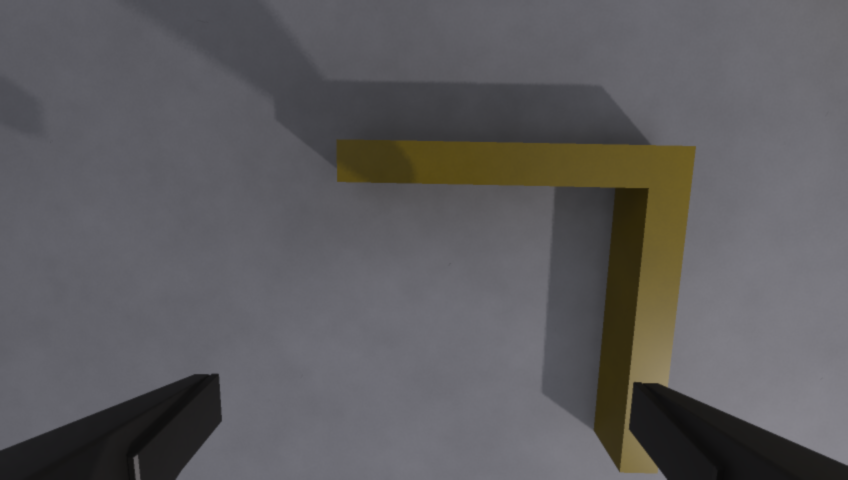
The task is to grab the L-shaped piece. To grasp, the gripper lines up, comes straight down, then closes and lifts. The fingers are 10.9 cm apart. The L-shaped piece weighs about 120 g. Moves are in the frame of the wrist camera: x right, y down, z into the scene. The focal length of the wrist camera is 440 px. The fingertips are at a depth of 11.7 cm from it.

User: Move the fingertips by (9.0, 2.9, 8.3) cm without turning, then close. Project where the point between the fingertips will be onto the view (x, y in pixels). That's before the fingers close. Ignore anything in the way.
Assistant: (623, 398)

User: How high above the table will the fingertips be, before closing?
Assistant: 1.5 cm

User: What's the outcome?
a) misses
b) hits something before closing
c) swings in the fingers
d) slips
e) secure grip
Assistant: e

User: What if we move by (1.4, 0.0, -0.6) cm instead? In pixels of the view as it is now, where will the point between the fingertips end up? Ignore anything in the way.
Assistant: (480, 410)

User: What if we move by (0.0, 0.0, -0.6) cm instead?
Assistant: (425, 409)

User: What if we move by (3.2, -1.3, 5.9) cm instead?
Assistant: (504, 315)

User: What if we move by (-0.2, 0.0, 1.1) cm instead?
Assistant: (418, 387)

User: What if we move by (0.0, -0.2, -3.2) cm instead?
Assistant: (425, 454)

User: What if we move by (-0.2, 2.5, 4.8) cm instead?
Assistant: (419, 421)

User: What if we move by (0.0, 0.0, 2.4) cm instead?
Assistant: (424, 373)
